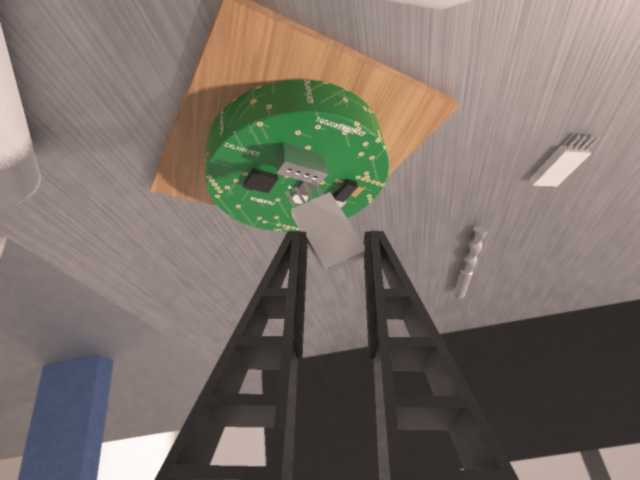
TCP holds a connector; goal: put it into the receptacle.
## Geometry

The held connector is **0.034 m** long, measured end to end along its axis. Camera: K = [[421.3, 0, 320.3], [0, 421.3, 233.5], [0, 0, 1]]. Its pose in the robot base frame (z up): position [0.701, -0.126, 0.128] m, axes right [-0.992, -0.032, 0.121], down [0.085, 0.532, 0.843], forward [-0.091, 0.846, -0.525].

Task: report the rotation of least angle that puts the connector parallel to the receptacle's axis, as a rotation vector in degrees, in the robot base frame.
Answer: [2, 21, 0]

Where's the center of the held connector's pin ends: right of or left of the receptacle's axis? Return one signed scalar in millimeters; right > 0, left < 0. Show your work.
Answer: Tip at [300, 186], receptacle at [302, 173]
Gap along the axis ≈ 3.5 mm
Pushed straight in, it lands at [299, 178]
Its miss has a component of 4.1 px left
Scale that way ≈ 2.8 px/mm
Offset = 4.1 / 2.8 = 1.5 mm
=> -1.5

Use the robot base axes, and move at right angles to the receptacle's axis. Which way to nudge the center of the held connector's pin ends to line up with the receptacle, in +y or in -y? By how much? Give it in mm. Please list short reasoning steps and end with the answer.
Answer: Move right ≈ 1.5 mm, along [-1.00, -0.07, 0.00]
Move away from the camera ≈ -2.5 mm, along [-0.07, 1.00, 0.00]
y: 1.5 × -0.07 + -2.5 × 1.0 = -2.6 mm
=> -y, 2.6 mm

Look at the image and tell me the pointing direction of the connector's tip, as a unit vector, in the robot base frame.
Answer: [0.36, -0.04, -0.93]

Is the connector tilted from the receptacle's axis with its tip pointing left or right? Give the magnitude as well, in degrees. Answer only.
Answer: left, 21 degrees

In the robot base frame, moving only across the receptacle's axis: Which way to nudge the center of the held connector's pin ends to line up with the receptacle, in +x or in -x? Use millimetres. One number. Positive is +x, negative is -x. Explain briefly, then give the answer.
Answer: Move right ≈ 1.5 mm, along [-1.00, -0.07, 0.00]
Move away from the camera ≈ -2.5 mm, along [-0.07, 1.00, 0.00]
x: 1.5 × -1.0 + -2.5 × -0.07 = -1.3 mm
=> -1.3

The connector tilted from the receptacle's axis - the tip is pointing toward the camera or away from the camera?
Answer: toward

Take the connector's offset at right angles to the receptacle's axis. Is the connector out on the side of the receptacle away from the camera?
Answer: Yes

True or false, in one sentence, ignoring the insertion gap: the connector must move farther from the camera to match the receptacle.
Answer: False, it must not move farther from the camera.

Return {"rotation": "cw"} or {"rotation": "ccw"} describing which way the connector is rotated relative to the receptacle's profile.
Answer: {"rotation": "ccw"}
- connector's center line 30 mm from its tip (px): [341, 253]
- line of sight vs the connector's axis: 58 degrees
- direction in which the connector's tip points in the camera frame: [-0.46, -0.78, 0.42]
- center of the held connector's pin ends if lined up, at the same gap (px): [303, 181]
